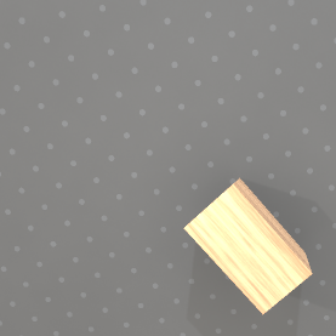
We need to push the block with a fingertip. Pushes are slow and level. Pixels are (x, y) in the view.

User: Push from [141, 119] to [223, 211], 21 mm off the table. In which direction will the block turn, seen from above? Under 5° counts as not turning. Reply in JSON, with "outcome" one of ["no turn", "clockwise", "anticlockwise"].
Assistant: {"outcome": "no turn"}
